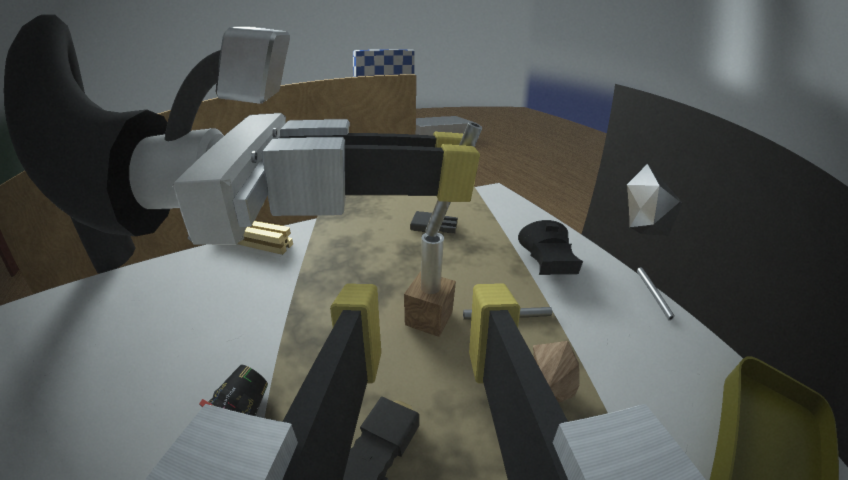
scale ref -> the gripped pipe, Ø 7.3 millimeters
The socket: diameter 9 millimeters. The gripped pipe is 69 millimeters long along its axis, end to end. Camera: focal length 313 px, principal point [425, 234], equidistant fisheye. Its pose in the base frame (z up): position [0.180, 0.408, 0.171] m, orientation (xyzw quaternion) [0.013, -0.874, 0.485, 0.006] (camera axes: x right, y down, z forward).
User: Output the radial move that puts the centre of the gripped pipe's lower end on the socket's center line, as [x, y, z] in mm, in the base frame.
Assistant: [-1.1, -1.8, 0.0]

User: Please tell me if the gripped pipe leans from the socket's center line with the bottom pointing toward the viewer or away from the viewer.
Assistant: Away

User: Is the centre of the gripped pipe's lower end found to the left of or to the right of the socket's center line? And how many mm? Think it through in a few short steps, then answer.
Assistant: Bottom at [431, 232], socket at [432, 237]
Gap along the axis ≈ 4.7 mm
Pushed straight in, it lands at [431, 239]
Its miss has a component of 1.8 px to the left
Scale that way ≈ 1.67 px/mm
Offset = 1.8 / 1.67 = 1.1 mm
Answer: Left, 1.1 mm

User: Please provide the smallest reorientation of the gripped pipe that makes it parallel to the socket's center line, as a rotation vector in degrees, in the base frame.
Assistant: [8, 16, 0]

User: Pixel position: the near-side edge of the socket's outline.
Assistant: [432, 241]

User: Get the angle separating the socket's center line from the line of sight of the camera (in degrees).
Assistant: 58°

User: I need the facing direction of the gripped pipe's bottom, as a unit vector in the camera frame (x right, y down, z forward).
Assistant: [-0.29, 0.73, 0.62]

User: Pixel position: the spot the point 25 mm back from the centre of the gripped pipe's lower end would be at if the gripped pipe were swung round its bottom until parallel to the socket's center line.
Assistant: [432, 193]
